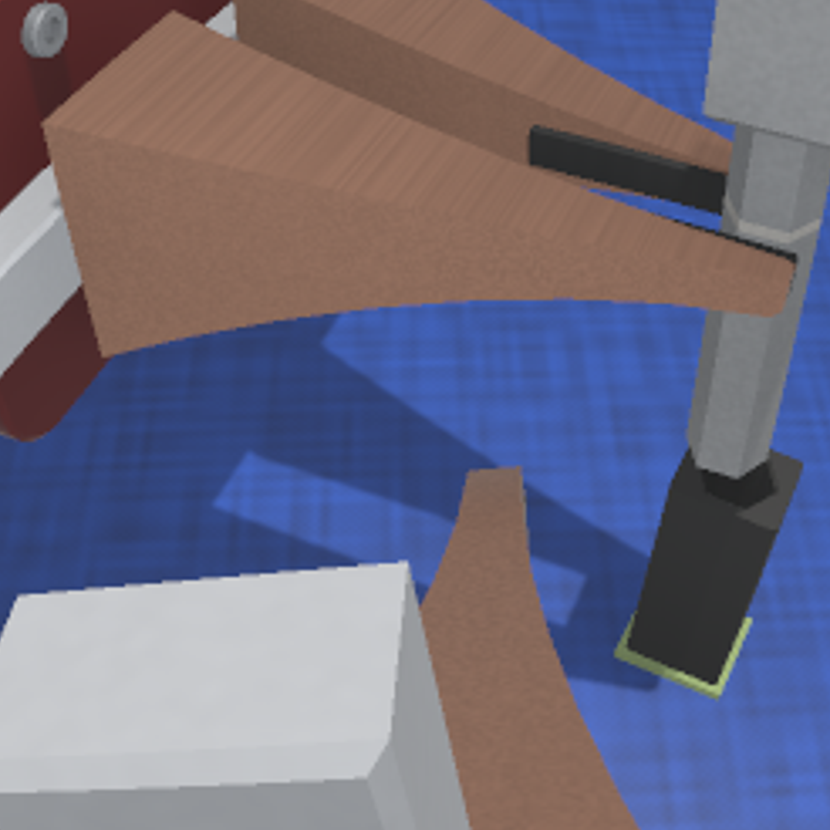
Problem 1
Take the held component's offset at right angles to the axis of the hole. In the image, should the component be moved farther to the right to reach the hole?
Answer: Yes
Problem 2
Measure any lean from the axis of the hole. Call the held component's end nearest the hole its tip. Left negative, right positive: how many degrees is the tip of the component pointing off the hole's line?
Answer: 4°
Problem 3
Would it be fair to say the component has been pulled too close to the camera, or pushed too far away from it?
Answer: pulled
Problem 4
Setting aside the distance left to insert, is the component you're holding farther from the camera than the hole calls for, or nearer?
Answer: Nearer
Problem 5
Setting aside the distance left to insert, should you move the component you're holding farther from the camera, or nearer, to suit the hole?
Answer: Farther
